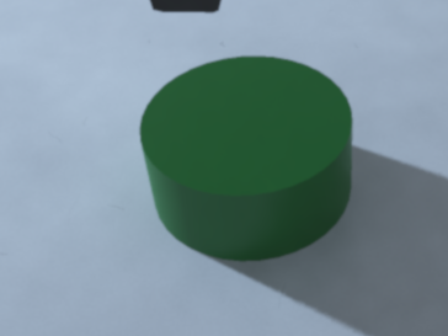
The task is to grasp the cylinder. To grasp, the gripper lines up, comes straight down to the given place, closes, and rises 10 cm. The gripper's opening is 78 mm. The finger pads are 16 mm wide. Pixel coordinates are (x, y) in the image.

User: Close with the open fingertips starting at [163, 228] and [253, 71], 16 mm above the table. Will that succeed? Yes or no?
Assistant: Yes
